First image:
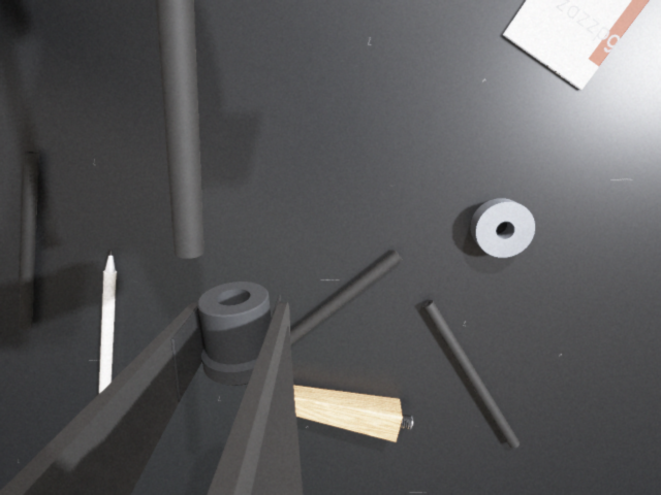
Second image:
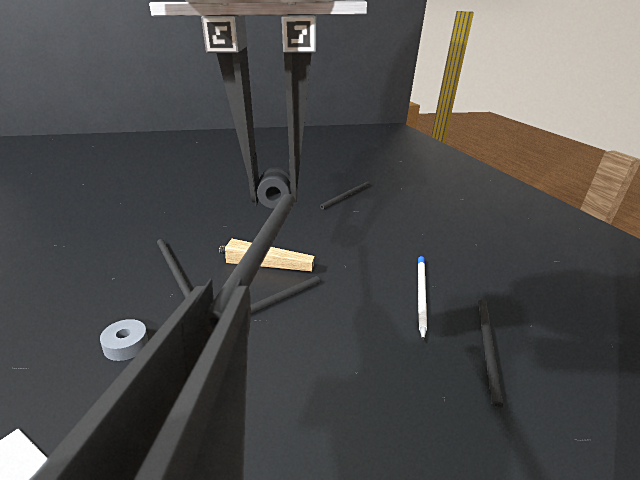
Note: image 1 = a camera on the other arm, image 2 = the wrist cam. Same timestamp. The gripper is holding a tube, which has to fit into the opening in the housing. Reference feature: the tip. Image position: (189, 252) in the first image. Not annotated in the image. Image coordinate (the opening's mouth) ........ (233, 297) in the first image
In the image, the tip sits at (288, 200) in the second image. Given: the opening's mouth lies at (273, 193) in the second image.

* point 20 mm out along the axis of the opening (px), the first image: (224, 233)
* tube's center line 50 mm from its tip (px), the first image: (178, 56)
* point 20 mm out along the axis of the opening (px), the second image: (270, 203)
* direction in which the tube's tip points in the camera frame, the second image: [0.10, -0.38, 0.92]
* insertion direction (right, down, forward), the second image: [-0.02, -0.40, 0.91]
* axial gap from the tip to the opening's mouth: 15 mm
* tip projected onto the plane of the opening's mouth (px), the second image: (289, 192)
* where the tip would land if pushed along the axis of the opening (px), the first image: (197, 298)
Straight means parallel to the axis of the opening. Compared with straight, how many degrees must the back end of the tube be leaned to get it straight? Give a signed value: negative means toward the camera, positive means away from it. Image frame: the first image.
+4°
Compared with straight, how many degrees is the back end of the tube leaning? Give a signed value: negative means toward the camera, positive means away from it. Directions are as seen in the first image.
-4°
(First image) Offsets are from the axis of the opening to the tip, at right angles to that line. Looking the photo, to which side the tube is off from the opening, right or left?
Left
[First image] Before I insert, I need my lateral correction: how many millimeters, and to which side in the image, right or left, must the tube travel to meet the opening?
10 mm, right
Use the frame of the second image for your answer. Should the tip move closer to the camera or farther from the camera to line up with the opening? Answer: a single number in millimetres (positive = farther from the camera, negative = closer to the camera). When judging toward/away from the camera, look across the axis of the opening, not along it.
3
